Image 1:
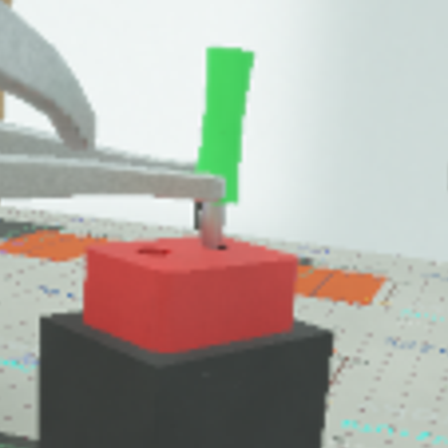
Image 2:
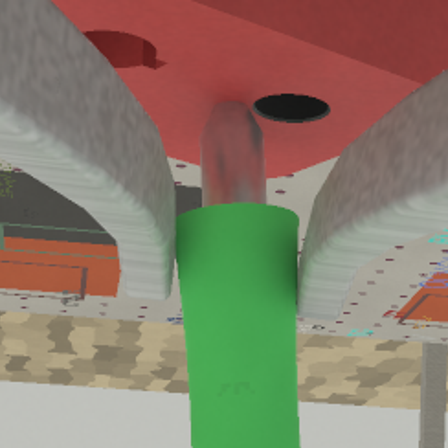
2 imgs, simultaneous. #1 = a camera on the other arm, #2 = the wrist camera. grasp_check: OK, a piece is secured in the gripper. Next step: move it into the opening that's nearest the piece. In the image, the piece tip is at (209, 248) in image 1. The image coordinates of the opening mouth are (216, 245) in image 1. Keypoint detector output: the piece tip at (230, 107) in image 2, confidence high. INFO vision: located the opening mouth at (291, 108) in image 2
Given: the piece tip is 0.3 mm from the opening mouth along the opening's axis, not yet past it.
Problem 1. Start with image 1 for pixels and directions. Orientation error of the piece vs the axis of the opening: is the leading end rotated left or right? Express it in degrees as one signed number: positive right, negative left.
-1

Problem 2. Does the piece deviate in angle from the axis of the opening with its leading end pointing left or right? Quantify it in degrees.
1° left

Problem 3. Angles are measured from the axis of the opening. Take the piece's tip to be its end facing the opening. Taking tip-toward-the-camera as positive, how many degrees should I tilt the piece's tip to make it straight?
-5 degrees

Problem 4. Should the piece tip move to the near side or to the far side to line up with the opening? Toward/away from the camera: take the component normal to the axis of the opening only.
far side

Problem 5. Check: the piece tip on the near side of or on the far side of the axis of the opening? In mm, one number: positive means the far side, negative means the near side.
-5.2

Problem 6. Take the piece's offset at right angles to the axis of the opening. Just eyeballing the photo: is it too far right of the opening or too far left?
It's too far left.

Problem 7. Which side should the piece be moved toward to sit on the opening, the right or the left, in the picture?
right
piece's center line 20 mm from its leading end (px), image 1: (219, 159)
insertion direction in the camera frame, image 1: [-0.09, 0.97, 0.21]
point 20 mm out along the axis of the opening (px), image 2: (281, 330)
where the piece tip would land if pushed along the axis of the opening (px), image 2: (230, 104)
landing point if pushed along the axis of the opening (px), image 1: (209, 249)

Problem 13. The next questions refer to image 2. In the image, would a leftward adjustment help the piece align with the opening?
No

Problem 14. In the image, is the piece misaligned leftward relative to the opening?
Yes
